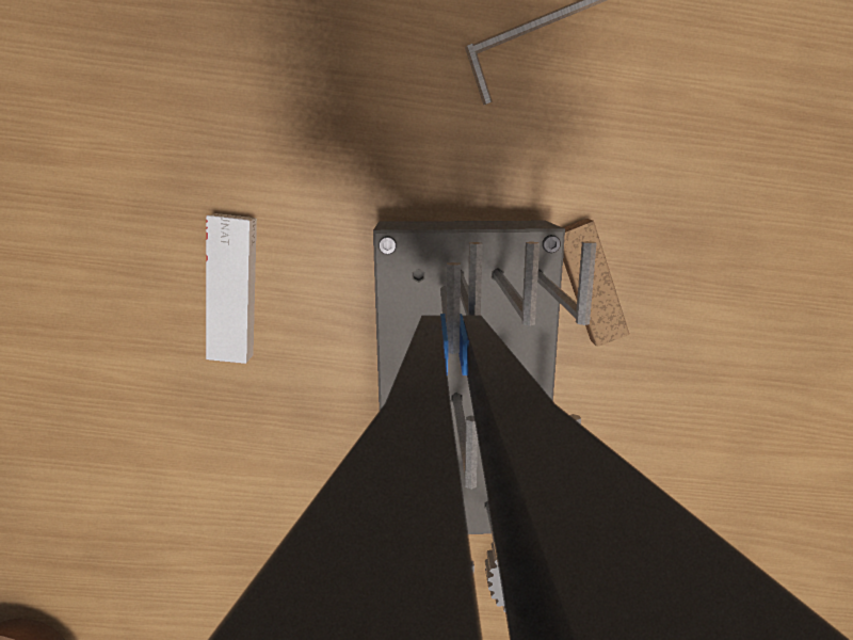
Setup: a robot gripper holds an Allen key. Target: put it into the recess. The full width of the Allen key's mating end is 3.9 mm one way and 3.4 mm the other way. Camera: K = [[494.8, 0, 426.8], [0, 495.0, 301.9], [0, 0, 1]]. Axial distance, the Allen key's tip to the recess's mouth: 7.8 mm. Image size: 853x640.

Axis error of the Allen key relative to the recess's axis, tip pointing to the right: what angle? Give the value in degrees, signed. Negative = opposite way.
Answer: +1.2

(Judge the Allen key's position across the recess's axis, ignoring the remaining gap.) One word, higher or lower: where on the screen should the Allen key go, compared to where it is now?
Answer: higher

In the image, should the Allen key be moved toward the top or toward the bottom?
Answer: Top
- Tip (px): (444, 290)
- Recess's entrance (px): (418, 275)
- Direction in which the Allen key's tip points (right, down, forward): [0.00, -0.25, 0.97]
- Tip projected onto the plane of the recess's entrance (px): (443, 285)
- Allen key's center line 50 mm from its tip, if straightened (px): (454, 334)
